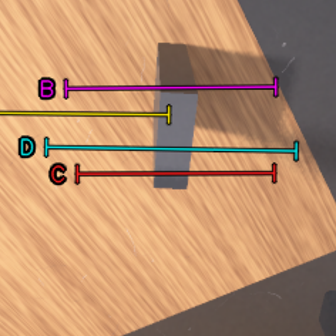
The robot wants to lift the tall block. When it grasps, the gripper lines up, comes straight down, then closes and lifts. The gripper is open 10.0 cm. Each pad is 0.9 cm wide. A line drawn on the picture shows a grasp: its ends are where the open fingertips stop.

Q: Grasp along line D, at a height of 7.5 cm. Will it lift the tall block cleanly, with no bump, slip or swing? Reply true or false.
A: false
